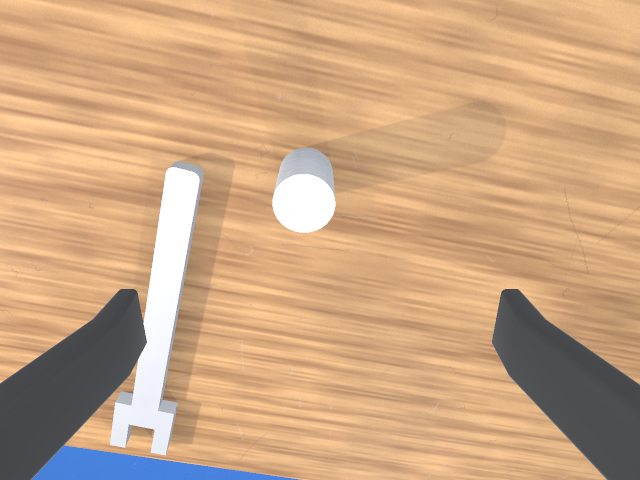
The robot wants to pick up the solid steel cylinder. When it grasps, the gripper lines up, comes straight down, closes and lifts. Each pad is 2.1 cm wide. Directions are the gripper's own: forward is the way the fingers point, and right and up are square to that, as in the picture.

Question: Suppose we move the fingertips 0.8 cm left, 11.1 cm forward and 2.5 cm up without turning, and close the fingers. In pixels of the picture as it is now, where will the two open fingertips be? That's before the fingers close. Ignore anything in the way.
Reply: [191, 144] and [414, 144]

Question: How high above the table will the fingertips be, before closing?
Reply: 1.4 cm

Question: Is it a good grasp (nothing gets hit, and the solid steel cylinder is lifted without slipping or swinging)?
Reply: No.

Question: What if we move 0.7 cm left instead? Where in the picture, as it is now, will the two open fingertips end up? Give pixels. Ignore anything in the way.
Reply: [119, 317] and [473, 317]

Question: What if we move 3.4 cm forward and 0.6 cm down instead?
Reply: [174, 279] and [464, 279]

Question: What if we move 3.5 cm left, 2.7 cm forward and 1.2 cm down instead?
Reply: [75, 301] and [372, 301]
